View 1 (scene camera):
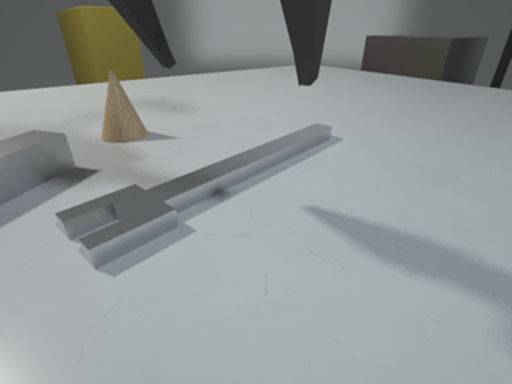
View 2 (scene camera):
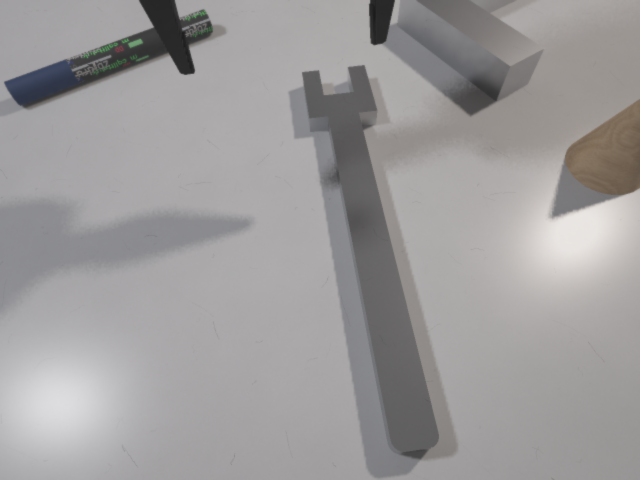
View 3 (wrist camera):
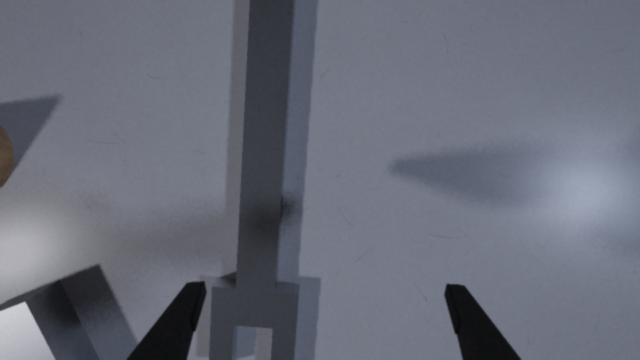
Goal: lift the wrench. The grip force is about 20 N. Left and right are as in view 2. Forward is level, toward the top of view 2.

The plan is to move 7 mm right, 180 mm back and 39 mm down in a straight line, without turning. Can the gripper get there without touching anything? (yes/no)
yes
